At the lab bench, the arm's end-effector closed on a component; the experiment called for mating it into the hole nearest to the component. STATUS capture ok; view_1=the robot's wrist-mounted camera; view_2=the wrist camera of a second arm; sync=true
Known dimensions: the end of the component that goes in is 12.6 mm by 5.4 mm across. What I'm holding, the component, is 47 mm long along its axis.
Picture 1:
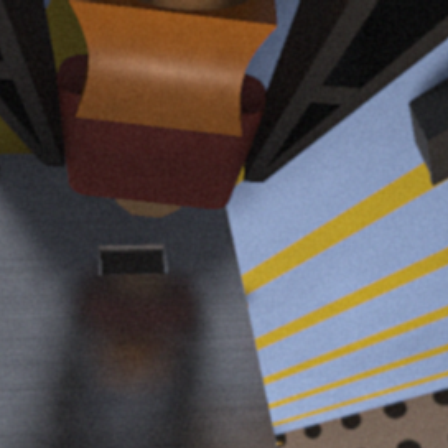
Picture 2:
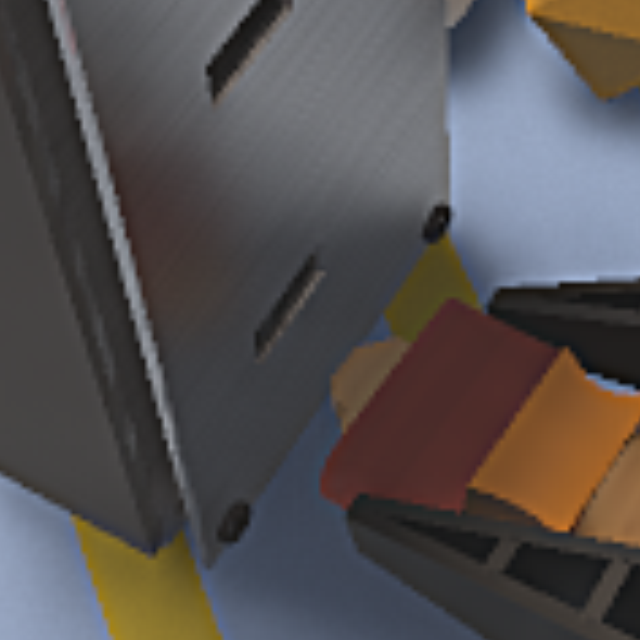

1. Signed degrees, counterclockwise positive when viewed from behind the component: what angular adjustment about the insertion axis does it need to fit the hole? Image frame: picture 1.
+9

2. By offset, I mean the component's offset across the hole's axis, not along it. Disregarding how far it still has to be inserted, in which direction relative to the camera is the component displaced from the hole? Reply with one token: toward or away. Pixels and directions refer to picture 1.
away

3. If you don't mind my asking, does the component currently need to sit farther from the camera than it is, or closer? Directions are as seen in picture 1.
closer

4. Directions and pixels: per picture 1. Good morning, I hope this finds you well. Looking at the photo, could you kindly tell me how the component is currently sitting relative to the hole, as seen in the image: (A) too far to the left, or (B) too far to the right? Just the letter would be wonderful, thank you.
B

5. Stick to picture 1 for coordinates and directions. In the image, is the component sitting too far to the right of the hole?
Yes

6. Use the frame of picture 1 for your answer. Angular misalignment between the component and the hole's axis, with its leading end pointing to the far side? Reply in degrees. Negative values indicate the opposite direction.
-1

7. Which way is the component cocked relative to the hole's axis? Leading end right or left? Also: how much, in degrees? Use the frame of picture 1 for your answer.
1° left

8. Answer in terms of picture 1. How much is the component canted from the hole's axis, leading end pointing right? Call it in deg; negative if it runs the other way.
-1
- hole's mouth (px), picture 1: (132, 259)
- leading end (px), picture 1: (146, 211)
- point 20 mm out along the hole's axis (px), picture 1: (138, 181)
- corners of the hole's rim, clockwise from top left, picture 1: (100, 247), (162, 246), (165, 271), (101, 273)
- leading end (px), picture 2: (342, 369)
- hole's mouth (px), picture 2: (290, 303)
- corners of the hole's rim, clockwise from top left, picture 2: (318, 245), (322, 273), (261, 360), (256, 333)
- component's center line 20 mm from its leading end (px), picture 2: (481, 444)
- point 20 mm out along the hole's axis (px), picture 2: (429, 374)
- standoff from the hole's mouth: 9.0 mm
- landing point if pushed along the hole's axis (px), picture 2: (281, 337)
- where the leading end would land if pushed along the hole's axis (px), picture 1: (143, 243)
